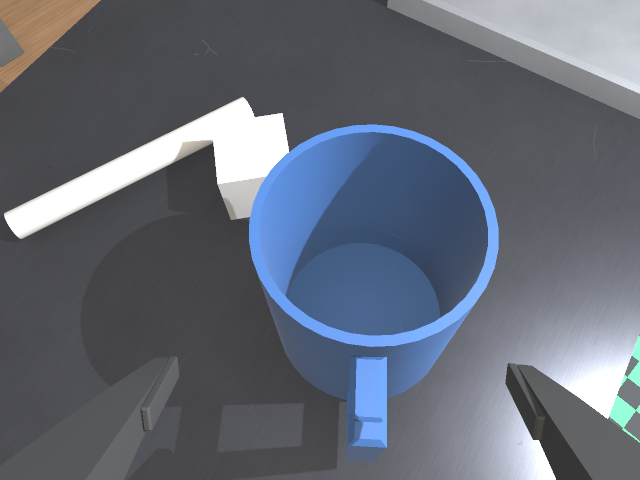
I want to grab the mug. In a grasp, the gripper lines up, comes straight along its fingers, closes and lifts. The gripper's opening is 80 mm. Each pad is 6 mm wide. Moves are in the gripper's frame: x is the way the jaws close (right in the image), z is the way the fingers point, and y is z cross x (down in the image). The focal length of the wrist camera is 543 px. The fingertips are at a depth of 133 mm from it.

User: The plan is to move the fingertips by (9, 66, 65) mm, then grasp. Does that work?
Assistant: Yes.

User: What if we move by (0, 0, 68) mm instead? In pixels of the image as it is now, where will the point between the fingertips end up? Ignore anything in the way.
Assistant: (341, 266)

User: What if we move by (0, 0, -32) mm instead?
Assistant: (339, 462)

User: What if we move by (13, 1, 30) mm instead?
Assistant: (383, 318)

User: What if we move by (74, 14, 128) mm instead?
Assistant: (498, 248)

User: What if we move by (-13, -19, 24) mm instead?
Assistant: (296, 259)

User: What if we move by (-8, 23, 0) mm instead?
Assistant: (307, 444)

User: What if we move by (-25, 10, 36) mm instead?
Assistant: (261, 333)
